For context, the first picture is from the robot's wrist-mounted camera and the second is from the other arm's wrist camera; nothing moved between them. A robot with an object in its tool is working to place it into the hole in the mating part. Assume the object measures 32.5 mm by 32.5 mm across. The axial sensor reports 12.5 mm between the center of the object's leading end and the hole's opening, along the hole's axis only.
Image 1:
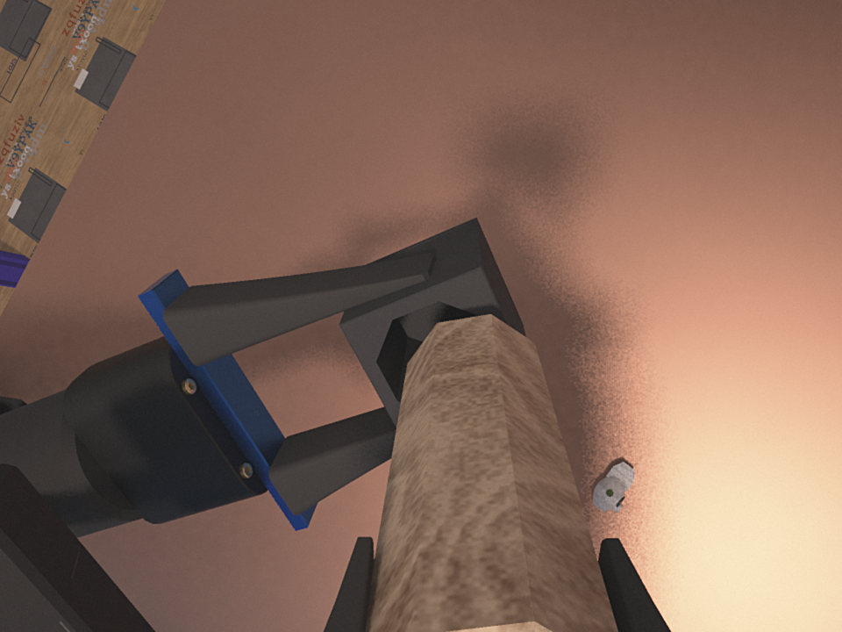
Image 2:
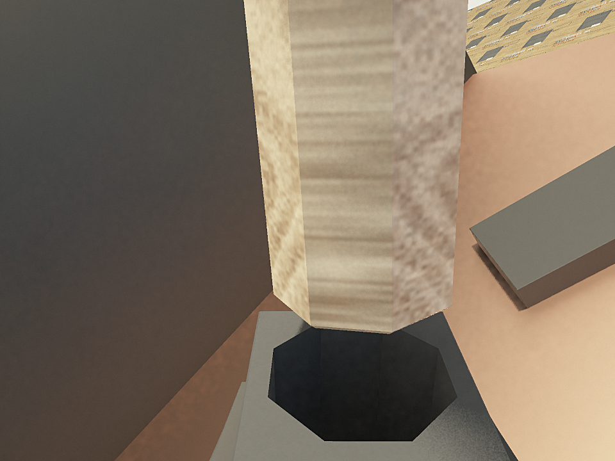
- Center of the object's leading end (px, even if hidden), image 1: (474, 375)
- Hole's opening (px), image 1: (440, 361)
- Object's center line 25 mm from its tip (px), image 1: (477, 423)
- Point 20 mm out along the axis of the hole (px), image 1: (438, 398)
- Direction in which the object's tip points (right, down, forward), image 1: [0.04, -0.35, 0.94]
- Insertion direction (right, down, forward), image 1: [0.04, -0.41, 0.91]
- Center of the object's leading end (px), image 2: (363, 287)
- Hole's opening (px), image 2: (359, 371)
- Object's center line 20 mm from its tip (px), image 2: (361, 189)
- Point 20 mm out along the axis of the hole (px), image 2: (363, 277)
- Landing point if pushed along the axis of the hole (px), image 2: (361, 341)
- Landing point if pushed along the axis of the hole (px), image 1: (473, 352)
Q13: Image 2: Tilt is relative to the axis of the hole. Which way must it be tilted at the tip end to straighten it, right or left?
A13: left
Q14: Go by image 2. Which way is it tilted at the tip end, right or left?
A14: right
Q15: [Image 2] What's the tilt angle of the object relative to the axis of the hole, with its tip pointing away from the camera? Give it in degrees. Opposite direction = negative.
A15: -1
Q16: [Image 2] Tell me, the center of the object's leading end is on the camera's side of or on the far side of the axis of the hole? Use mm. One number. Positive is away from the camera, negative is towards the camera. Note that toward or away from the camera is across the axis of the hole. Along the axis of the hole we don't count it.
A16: +9
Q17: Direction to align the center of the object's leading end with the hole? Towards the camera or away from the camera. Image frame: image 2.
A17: Towards
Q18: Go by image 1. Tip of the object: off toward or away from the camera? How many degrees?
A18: Away, 4°
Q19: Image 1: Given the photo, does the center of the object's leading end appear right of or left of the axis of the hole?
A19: Right
